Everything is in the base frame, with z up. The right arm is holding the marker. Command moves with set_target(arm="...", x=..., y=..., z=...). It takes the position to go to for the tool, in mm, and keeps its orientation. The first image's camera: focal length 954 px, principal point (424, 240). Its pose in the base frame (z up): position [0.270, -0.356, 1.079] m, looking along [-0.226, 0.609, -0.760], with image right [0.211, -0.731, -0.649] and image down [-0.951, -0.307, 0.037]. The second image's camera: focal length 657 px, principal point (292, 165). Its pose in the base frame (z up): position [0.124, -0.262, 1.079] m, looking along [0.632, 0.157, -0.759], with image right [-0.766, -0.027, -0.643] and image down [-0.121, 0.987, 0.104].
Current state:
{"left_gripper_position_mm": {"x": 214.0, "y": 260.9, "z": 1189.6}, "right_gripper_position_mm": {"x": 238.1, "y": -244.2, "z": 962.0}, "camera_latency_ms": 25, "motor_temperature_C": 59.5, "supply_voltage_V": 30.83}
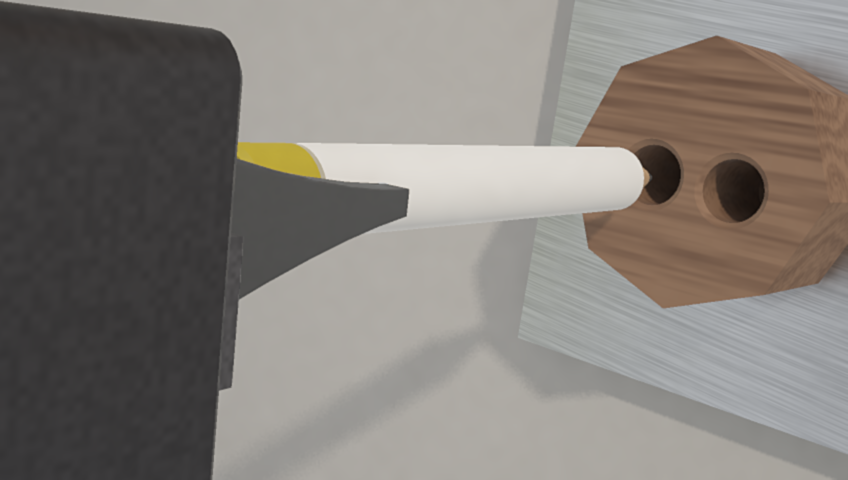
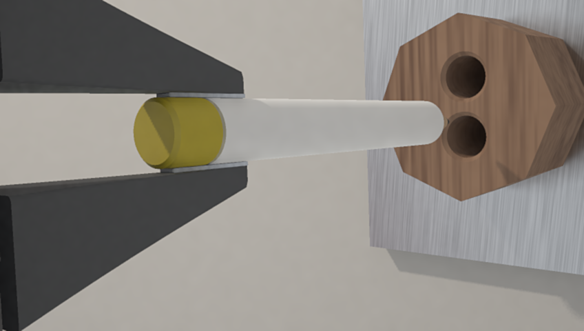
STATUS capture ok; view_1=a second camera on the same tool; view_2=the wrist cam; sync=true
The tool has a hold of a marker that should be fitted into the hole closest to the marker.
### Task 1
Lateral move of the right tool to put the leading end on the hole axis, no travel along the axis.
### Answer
set_target(arm="right", x=237.1, y=-237.4, z=962.0)
